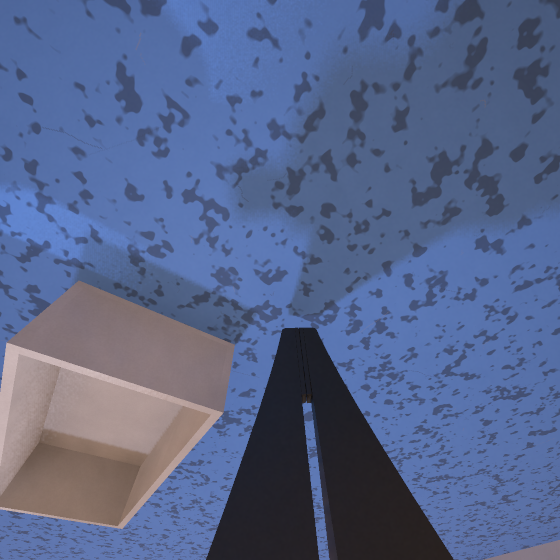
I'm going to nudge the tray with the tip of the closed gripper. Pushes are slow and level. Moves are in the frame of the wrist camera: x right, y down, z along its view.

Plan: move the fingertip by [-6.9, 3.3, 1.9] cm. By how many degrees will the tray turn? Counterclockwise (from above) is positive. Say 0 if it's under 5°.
0

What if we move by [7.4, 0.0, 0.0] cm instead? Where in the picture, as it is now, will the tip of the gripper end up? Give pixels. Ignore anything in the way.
[448, 330]
